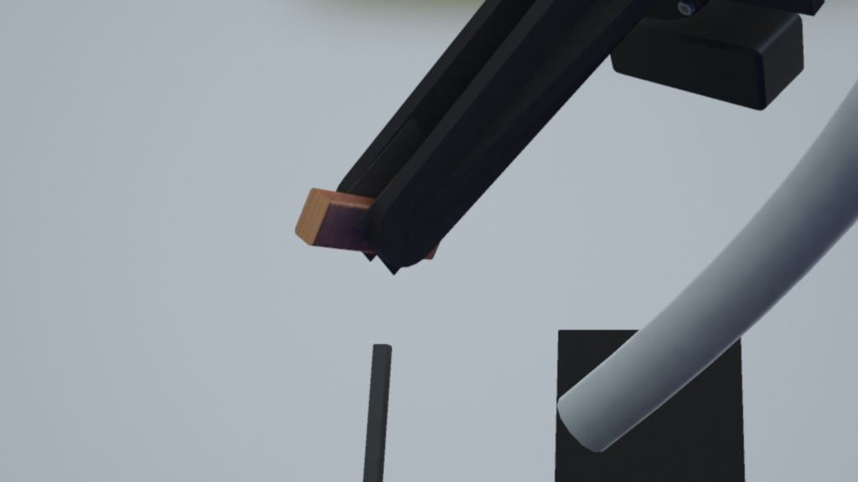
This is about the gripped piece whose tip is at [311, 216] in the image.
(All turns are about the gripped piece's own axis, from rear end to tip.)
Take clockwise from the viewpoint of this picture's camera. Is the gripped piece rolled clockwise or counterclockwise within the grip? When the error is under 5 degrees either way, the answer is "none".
clockwise

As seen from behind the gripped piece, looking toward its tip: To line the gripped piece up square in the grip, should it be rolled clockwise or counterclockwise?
clockwise
